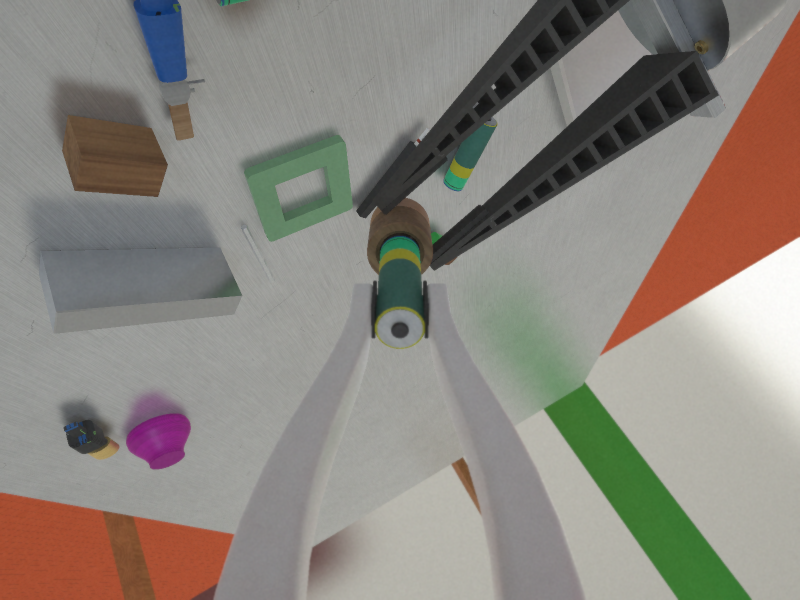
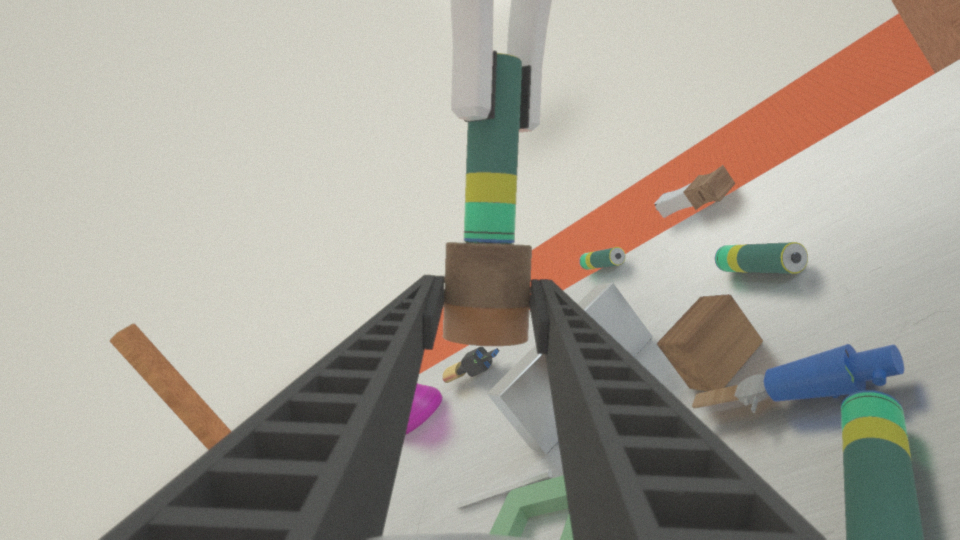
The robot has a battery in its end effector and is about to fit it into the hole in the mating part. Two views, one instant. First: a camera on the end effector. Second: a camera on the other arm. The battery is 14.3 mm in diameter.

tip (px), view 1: (399, 253)
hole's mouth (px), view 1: (399, 253)
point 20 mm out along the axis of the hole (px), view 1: (399, 279)
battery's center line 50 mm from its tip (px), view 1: (399, 329)
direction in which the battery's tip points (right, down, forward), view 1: [0.00, -0.50, 0.87]
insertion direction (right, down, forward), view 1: [0.00, -0.50, 0.87]
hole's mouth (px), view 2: (488, 243)
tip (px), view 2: (489, 243)
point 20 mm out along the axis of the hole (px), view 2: (491, 171)
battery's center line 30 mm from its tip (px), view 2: (493, 134)
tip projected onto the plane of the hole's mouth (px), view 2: (488, 243)
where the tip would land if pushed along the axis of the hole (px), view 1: (399, 253)
